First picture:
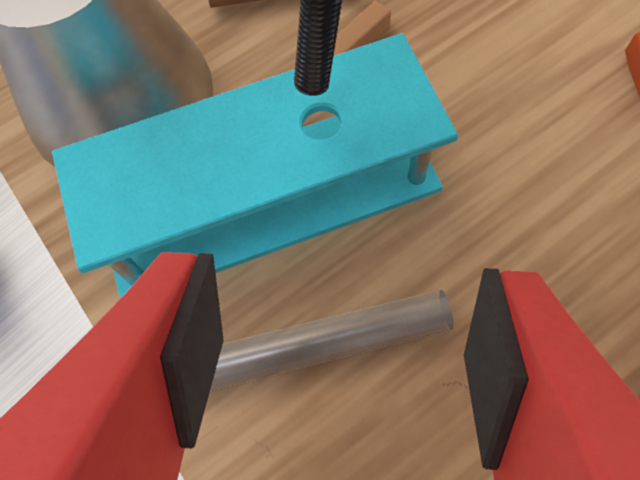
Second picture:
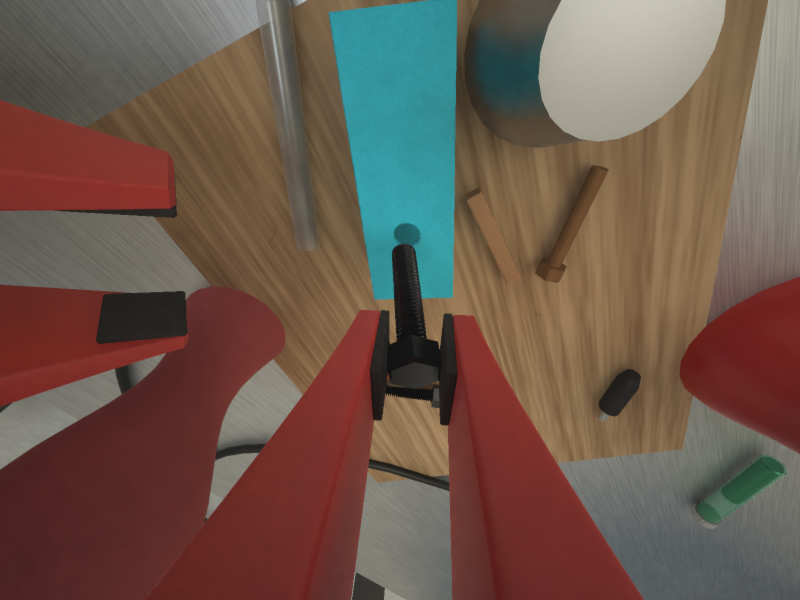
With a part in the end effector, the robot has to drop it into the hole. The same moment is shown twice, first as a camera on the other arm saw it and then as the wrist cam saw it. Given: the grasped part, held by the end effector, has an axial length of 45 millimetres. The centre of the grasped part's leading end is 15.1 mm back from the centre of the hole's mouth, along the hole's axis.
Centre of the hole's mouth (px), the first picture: (321, 121)
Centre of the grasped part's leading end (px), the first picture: (311, 84)
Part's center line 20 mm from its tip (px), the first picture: (321, 4)
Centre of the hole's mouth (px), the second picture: (406, 236)
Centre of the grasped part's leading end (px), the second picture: (403, 252)
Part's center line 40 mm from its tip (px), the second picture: (413, 357)
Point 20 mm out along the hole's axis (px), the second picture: (402, 264)
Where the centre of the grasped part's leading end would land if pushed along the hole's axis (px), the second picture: (406, 232)
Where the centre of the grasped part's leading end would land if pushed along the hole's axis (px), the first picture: (315, 122)
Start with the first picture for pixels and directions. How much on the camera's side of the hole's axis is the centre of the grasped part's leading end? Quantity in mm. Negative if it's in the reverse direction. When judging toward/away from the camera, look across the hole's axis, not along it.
0
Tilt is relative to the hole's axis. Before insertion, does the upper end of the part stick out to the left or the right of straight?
right
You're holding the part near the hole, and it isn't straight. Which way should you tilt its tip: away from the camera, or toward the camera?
away
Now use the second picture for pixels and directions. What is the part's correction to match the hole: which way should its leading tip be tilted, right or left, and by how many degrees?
Right, 8 degrees
